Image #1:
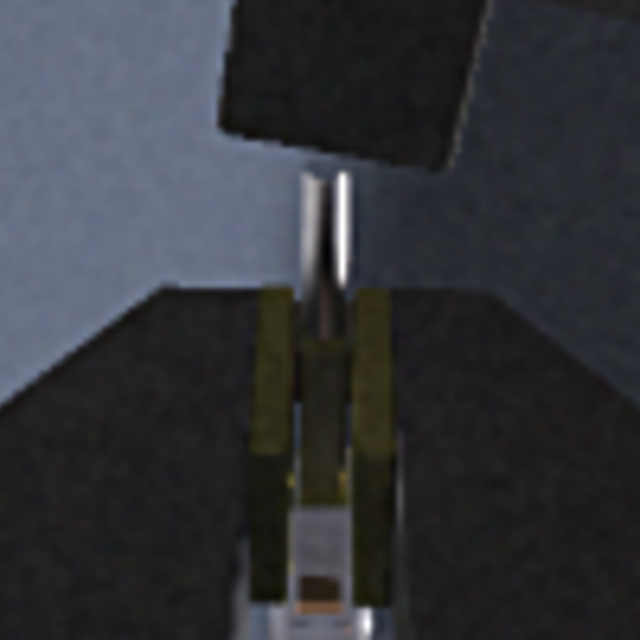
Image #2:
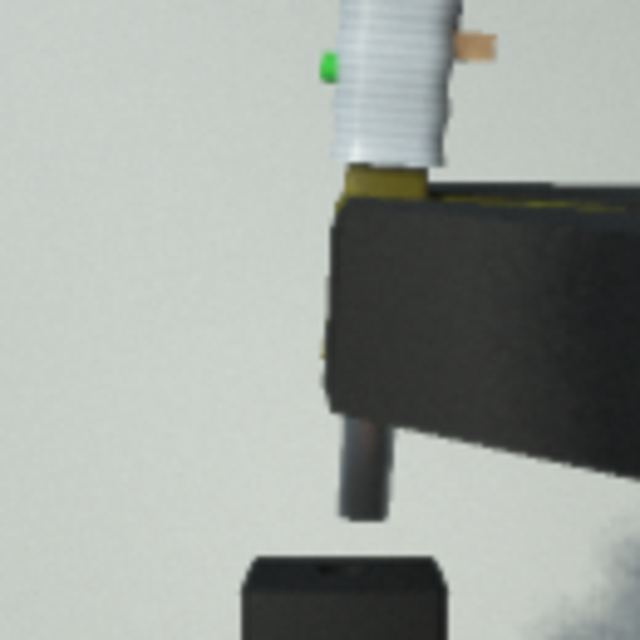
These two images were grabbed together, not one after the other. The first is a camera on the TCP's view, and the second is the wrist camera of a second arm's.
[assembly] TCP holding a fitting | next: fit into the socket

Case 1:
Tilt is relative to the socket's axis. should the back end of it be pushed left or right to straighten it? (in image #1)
left
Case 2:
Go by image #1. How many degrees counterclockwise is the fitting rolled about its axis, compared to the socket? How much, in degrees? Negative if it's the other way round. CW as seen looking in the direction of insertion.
-2
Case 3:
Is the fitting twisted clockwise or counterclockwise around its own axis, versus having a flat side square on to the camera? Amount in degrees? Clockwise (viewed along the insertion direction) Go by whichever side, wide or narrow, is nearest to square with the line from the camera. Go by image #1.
Hard to tell from this view: probably between 6 degrees clockwise and 41 degrees counterclockwise. I'd look again from closer, or from another side.
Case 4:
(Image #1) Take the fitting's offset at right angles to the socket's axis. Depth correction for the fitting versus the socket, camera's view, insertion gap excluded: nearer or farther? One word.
farther
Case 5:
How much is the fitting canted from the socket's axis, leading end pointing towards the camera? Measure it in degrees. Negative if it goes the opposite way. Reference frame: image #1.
-3
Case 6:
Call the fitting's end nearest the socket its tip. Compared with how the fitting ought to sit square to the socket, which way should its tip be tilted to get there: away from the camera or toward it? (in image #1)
Toward it
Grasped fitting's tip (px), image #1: (325, 167)
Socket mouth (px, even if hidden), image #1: (338, 101)
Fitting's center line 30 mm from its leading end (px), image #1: (321, 548)
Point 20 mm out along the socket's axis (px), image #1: (290, 361)
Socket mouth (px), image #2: (344, 569)
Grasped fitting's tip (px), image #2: (362, 516)
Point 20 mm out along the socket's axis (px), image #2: (344, 286)
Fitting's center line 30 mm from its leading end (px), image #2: (395, 50)
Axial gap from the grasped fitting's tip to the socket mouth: 4 mm
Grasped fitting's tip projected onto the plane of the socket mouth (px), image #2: (362, 569)
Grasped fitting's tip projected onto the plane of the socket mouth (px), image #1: (336, 110)
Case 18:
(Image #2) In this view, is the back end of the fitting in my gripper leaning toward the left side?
No
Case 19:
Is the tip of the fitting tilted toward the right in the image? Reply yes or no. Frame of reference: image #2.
no
